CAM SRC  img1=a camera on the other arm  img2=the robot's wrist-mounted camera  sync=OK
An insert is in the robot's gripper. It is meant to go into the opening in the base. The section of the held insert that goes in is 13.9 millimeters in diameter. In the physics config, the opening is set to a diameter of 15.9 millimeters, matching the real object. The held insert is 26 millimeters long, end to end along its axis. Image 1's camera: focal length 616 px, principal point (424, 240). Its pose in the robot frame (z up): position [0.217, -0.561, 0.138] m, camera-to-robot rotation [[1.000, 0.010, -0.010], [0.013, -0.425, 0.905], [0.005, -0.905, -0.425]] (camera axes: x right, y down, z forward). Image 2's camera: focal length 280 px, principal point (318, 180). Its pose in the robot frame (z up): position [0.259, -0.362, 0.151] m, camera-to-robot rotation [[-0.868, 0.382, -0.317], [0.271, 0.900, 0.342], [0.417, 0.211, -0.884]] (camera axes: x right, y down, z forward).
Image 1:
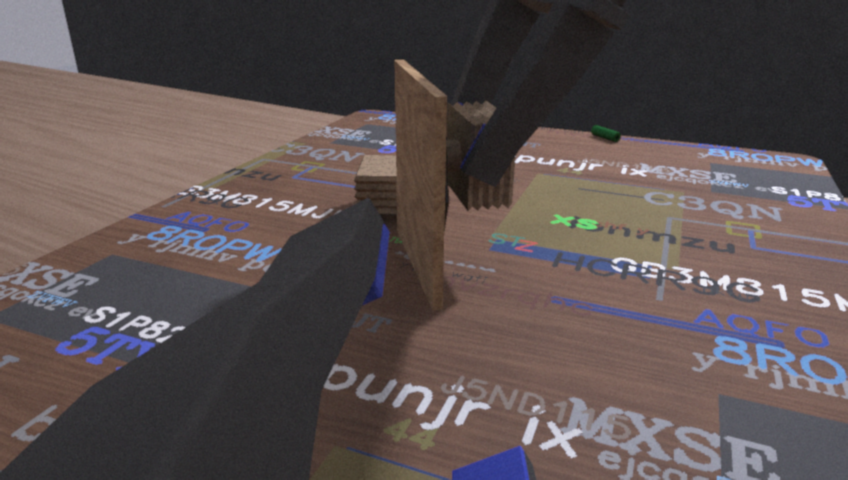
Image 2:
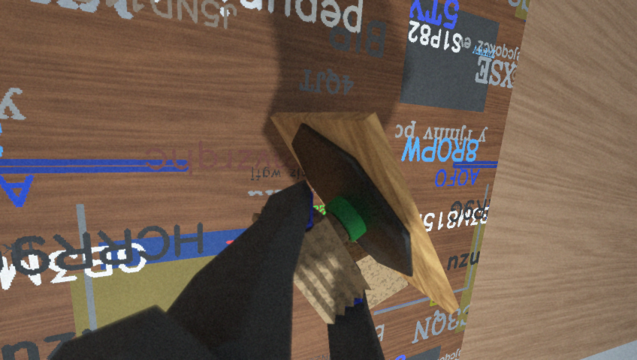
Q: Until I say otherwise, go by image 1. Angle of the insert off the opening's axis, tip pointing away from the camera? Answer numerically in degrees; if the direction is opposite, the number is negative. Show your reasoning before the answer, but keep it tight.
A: Tip at (443, 156)
10 mm back along its center line: (465, 154)
If it were straight, that would be at (465, 154)
The difference has a component of 0.0 px away from the camera
At about 0.63 px/mm, that's 0.0 / 0.63 = 0.0 mm
Its back end leans asin(0.0 / 10) = 0° that way
Answer: 0
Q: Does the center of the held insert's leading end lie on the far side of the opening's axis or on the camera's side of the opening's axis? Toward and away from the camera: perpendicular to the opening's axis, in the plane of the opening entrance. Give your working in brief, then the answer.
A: Image 1: tip at (443, 156), opening at (440, 161)
Image 2: tip at (338, 225), opening at (337, 224)
Let g be the gap along the axis, d the offset away from image 1's camera, and s the offset downward in image 1
s ≈ -2.2 mm
In image 1 it looks 1.3 mm out along the axis: 0.97 g - 0.23 d = 1.3
In image 2 it looks 0.4 mm across the axis (down is positive): 0.61 d - 0.79 s = 0.4
Solving: g = 0.8 mm, d = -2.2 mm
Answer: camera's side
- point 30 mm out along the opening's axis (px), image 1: (506, 157)
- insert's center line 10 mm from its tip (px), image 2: (318, 240)
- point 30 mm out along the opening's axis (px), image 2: (279, 271)
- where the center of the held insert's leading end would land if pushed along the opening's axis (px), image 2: (339, 224)
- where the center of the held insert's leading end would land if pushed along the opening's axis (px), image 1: (441, 156)
